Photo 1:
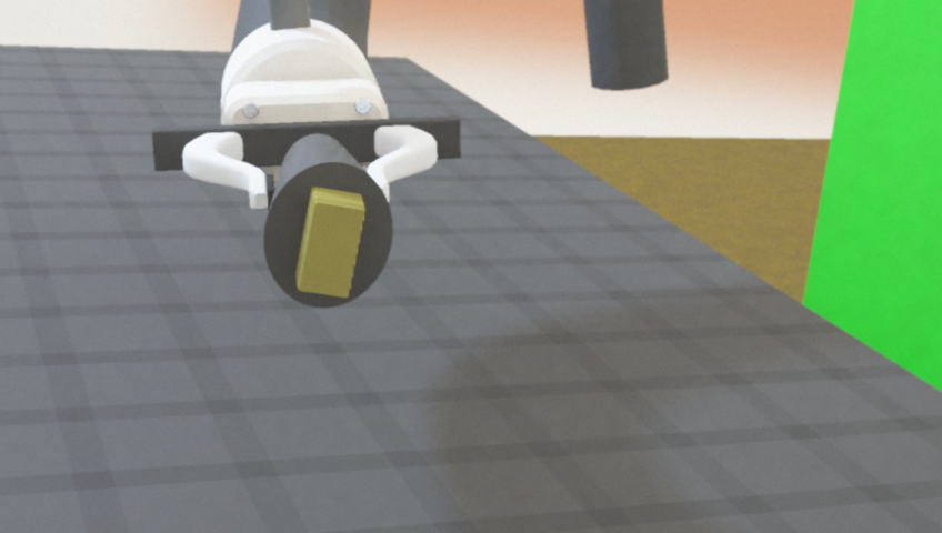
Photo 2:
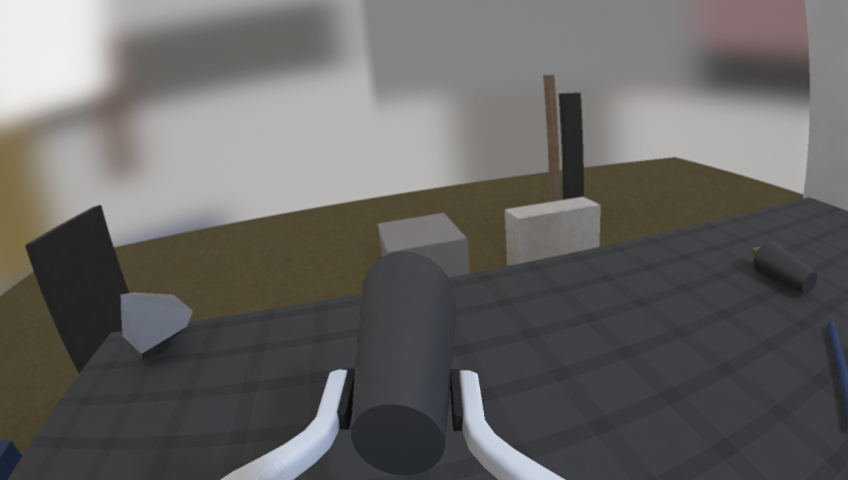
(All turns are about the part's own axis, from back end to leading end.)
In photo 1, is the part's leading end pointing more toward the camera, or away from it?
Toward
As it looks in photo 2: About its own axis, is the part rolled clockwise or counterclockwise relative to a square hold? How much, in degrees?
12° counterclockwise
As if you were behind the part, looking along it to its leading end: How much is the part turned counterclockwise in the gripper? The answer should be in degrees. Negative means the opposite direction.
12
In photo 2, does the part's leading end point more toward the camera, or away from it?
Away
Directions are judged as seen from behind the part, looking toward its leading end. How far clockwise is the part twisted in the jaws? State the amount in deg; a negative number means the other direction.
-12
